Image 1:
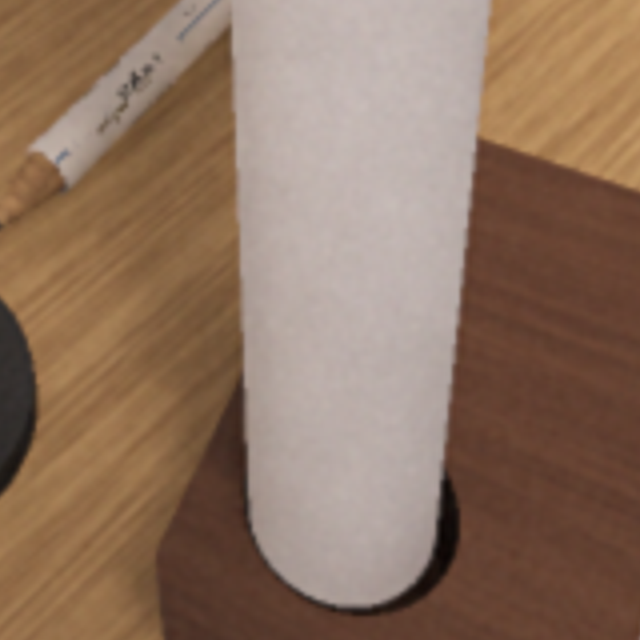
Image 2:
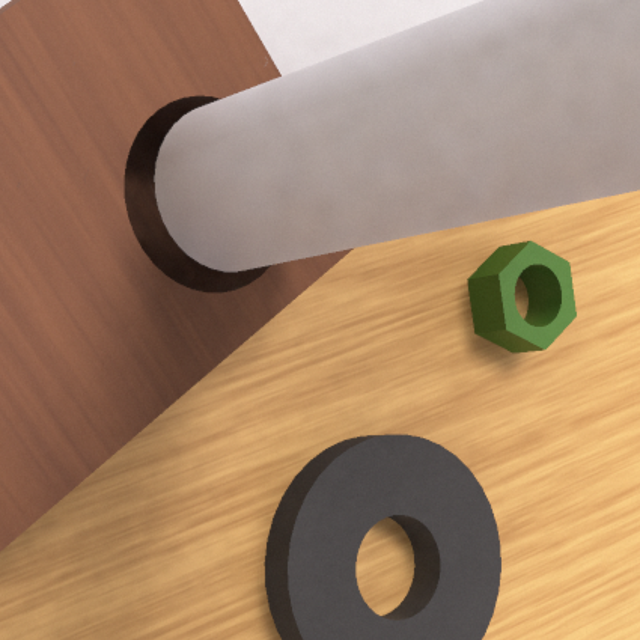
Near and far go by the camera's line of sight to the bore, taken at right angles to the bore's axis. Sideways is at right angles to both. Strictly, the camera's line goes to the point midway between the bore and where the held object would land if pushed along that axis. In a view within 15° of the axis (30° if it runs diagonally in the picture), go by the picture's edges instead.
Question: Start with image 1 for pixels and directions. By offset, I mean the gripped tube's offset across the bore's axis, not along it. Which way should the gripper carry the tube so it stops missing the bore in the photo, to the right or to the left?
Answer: It should carry it to the right.

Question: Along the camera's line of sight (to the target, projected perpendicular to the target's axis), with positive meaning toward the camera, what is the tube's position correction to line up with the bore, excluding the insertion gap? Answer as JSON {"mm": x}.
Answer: {"mm": -2}

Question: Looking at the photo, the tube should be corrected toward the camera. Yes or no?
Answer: No

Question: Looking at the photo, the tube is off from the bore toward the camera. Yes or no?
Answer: Yes
